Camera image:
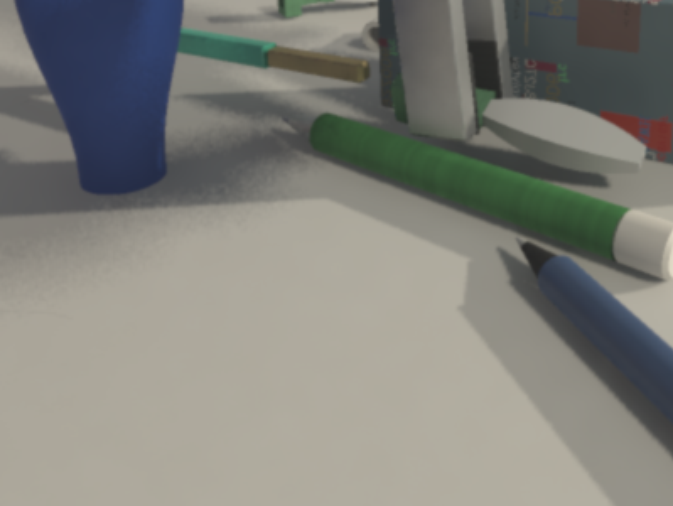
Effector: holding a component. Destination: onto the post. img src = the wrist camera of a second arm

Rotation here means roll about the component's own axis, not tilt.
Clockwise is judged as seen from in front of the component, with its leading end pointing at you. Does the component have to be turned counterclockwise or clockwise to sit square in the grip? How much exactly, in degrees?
23.7° counterclockwise
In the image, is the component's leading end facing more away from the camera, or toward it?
Away
